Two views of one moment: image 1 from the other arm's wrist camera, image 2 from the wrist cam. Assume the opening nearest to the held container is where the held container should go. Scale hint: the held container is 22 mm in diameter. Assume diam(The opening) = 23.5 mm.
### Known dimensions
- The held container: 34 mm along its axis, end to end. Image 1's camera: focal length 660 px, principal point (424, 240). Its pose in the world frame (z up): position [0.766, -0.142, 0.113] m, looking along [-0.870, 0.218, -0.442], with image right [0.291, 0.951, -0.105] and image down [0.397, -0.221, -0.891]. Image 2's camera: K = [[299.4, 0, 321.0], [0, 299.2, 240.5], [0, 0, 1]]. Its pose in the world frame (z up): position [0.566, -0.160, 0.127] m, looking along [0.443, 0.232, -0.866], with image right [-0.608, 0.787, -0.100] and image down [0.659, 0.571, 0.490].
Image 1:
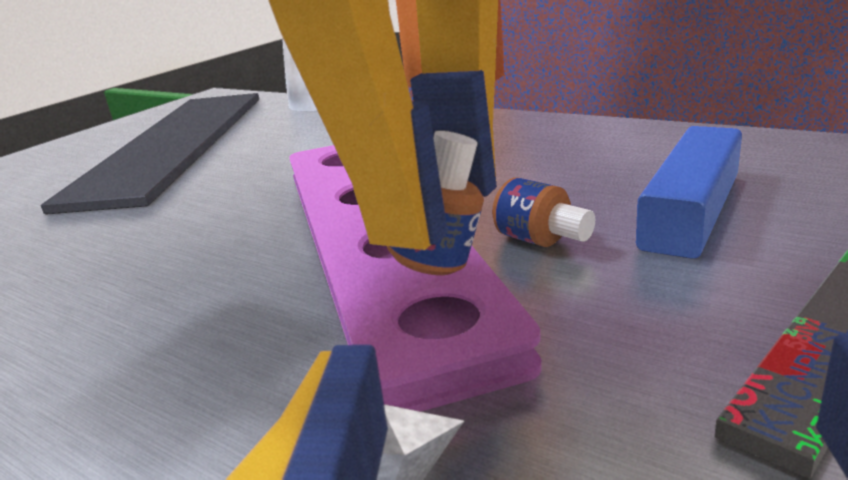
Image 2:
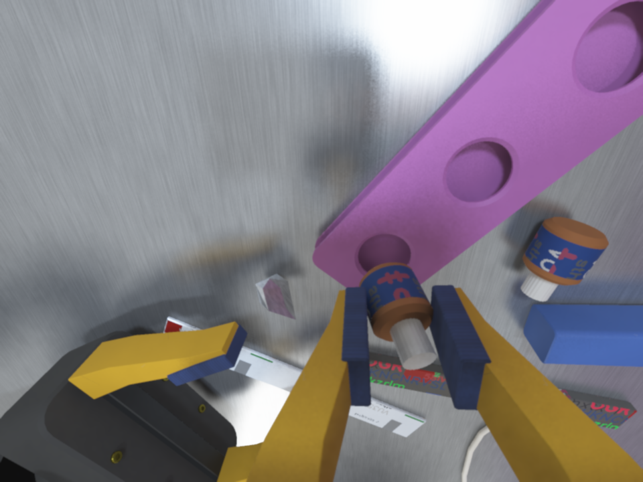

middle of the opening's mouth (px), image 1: (438, 311)
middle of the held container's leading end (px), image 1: (425, 260)
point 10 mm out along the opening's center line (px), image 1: (434, 280)
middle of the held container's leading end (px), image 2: (384, 278)
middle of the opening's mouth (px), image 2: (384, 258)
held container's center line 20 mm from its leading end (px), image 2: (403, 321)
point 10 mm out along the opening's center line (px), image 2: (386, 271)
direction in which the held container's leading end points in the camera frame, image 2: [-0.16, -0.66, 0.73]
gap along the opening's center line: 16.9 mm
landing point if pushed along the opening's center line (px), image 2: (381, 255)
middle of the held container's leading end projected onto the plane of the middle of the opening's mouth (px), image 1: (431, 312)
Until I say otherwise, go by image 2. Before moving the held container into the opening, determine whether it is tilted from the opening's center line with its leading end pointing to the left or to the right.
left
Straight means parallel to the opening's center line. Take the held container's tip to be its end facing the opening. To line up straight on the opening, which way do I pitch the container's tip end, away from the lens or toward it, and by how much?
Away from the lens, 16°
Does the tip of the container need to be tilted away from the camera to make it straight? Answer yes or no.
yes
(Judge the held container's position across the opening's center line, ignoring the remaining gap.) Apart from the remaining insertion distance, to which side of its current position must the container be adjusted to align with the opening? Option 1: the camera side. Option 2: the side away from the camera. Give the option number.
2
